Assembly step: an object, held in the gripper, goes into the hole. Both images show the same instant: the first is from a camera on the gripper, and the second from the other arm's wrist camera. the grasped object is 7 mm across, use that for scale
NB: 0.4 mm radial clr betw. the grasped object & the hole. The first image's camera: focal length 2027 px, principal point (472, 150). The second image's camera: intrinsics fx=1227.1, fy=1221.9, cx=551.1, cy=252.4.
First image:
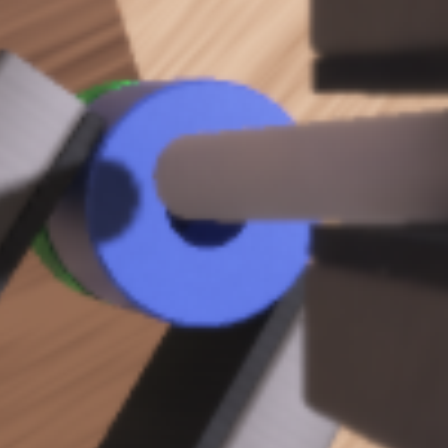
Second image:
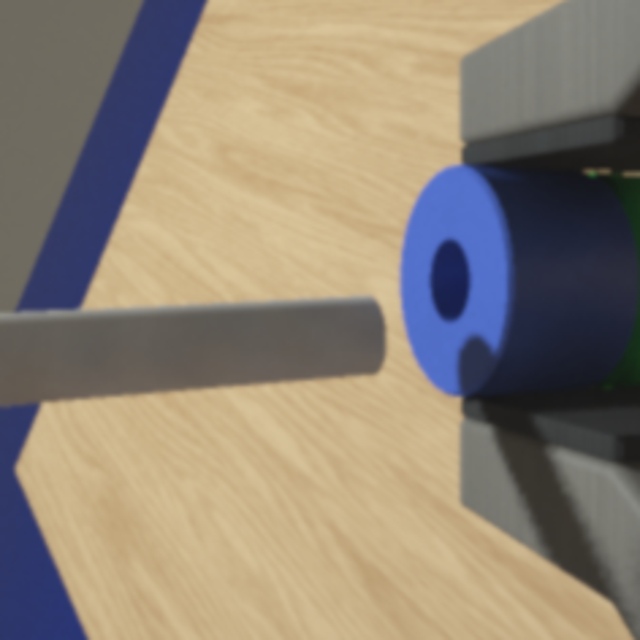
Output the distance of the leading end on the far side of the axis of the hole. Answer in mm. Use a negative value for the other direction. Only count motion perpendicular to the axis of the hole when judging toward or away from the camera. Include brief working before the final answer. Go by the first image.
The first image: leading end at (194, 176), hole at (208, 203)
The second image: leading end at (371, 335), hole at (449, 280)
Let g be the gap along the axis, d the offset away from the first image's camera, and s the offset downward in the first image
s ≈ -2.0 mm
In the first image it looks -1.4 mm out along the axis: 0.34 g + 0.94 d + 0.02 s = -1.4
In the second image it looks 6.9 mm out along the axis: 0.88 g + 0.2 d - 0.43 s = 6.9
Solving: g = 7.8 mm, d = -4.3 mm
Answer: -4.3
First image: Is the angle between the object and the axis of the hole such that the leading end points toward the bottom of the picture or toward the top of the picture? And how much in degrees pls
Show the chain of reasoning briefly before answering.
Leading end at (194, 176)
30 mm back along its center line: (338, 171)
If it were straight, that would be at (342, 193)
The difference has a component of 21.4 px toward the top of the picture
At about 14.8 px/mm, that's 21.4 / 14.8 = 1.4 mm
Its rear end leans asin(1.4 / 30) = 3° that way, so its leading end points toward the bottom of the picture
Answer: 3° down
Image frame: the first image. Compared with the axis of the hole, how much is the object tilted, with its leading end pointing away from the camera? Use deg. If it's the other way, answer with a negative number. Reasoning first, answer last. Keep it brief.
If it were straight, the object would be seen about 19° from end-on
It's seen about 19° from end-on
Its rear end leans 19 - 19 = 0°
Answer: 0
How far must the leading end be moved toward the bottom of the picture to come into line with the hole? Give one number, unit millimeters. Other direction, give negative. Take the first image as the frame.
2.0
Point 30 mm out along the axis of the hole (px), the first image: (349, 223)
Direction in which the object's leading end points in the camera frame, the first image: [-0.45, 0.02, 0.89]
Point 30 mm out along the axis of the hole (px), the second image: (108, 283)
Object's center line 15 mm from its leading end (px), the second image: (198, 346)
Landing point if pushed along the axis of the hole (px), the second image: (449, 332)
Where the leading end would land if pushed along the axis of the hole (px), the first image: (164, 173)
